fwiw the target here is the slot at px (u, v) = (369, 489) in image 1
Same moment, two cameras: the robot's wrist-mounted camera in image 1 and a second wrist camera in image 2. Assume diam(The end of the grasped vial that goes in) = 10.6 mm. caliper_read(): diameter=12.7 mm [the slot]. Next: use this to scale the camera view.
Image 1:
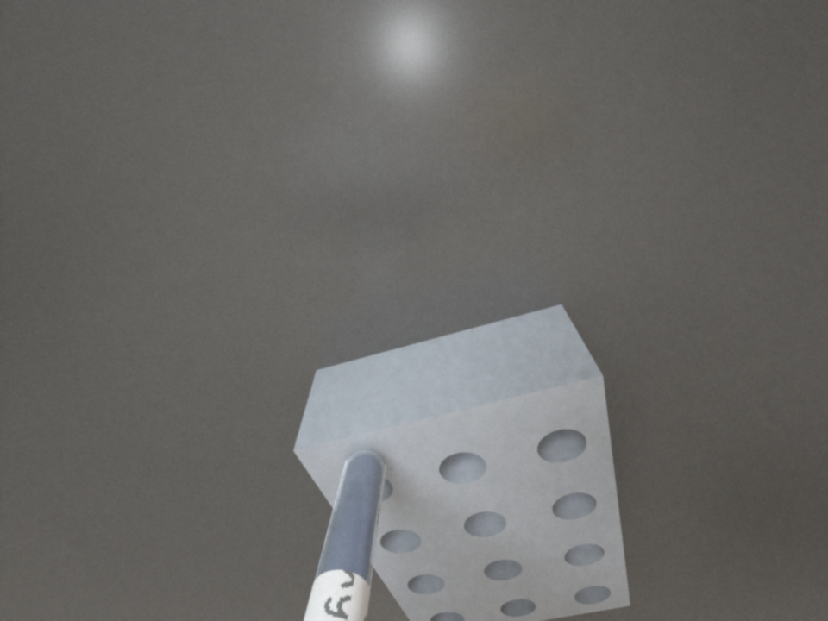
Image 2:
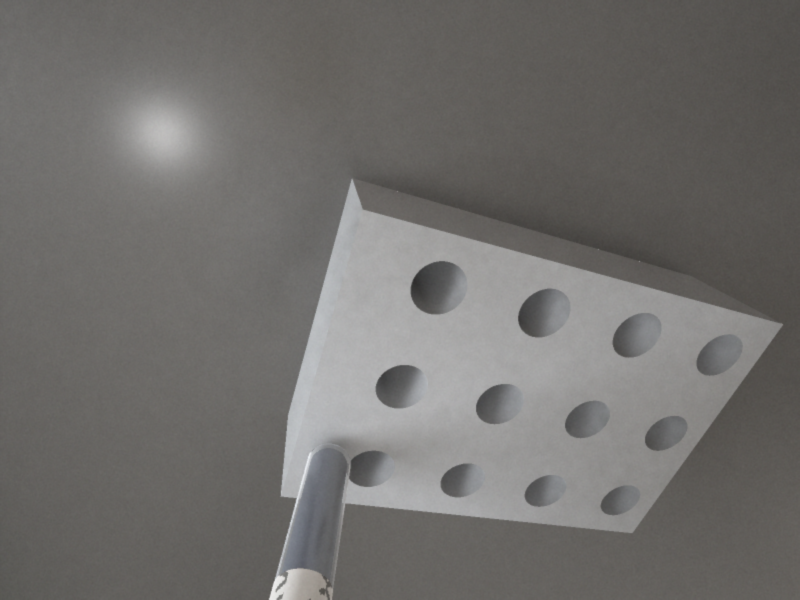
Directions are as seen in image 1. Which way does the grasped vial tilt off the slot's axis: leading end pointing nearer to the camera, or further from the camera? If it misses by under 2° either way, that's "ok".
further
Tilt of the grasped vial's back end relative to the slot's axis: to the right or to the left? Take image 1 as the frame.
left
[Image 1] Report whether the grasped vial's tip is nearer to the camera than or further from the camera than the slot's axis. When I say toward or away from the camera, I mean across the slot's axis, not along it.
nearer
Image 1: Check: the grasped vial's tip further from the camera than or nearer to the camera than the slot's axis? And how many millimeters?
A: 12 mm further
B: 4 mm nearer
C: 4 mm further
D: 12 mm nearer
D
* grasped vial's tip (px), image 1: (365, 465)
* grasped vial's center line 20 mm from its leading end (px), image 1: (353, 529)
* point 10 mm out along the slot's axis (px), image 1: (366, 522)
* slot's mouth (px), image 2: (370, 469)
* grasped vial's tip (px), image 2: (330, 459)
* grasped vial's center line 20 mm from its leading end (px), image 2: (316, 526)
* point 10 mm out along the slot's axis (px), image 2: (375, 500)
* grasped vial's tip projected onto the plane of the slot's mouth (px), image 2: (329, 452)
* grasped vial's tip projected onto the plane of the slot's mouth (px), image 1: (366, 458)
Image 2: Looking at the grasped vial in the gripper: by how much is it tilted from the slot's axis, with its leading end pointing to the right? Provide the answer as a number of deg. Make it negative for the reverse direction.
+9
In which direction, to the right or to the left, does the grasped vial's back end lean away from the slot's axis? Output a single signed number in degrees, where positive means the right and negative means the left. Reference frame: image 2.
-9
